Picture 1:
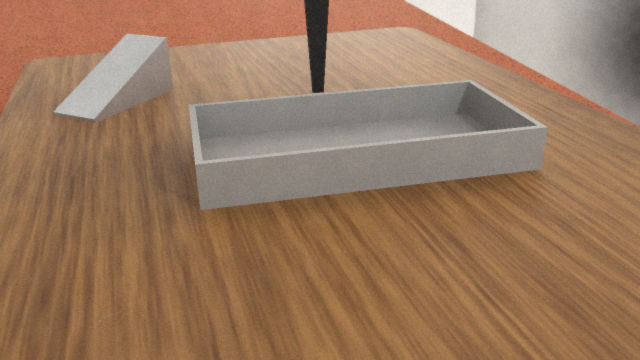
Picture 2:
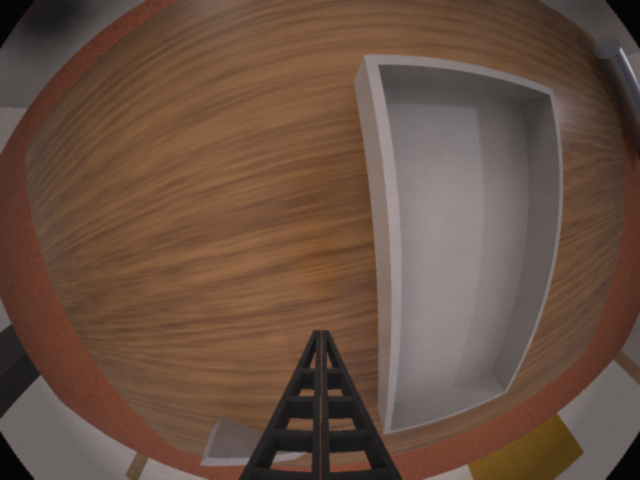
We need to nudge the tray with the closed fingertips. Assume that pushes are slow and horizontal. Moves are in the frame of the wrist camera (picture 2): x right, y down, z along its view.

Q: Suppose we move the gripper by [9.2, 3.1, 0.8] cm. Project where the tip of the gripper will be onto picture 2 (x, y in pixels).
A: [473, 363]

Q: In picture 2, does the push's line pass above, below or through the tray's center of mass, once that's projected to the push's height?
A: Below it

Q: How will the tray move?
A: It slides, and turns counterclockwise by about 30° (seen from above).

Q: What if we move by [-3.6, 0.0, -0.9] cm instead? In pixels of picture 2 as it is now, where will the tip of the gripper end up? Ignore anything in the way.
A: [235, 341]

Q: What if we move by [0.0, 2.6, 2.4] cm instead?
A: [320, 359]

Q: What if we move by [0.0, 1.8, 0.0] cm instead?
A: [321, 370]
